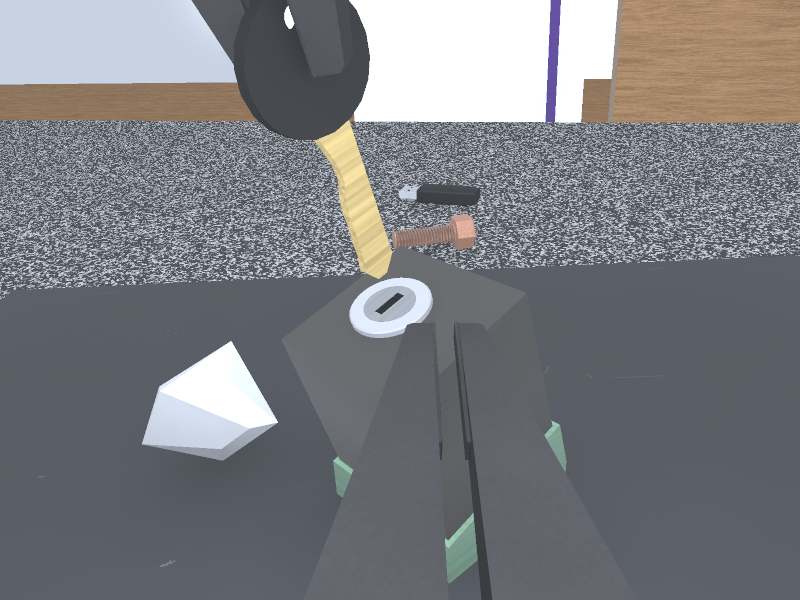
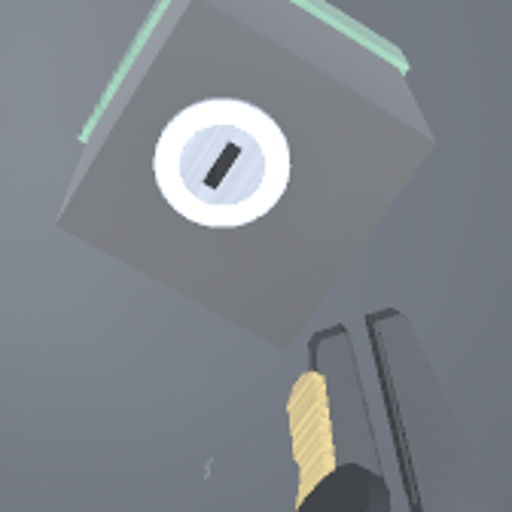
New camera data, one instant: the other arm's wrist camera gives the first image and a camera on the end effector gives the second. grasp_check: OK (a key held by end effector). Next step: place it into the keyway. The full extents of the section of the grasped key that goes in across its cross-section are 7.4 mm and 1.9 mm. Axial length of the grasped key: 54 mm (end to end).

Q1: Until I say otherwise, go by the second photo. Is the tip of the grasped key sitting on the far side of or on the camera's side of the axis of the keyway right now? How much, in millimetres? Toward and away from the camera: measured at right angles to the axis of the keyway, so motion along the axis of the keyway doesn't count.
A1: 24 mm to the far side
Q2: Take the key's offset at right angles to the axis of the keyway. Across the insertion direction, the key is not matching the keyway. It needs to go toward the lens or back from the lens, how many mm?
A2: Toward the lens, 24 mm.
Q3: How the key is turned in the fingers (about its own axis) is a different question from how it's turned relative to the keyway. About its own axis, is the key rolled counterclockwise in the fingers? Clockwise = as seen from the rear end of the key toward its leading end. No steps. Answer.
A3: no
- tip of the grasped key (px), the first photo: [379, 274]
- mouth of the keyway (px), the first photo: [389, 303]
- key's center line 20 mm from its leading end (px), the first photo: [348, 185]
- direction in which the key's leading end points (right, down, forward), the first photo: [0.25, 0.77, 0.59]
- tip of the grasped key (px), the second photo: [303, 383]
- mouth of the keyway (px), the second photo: [222, 165]
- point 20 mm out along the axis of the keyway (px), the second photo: [220, 210]
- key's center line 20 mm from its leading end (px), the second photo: [310, 457]
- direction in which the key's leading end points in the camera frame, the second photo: [0.00, -0.56, 0.83]
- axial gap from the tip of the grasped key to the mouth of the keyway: 27 mm
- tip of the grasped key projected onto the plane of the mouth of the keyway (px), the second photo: [295, 303]
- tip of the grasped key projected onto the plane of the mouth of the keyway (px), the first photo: [413, 372]
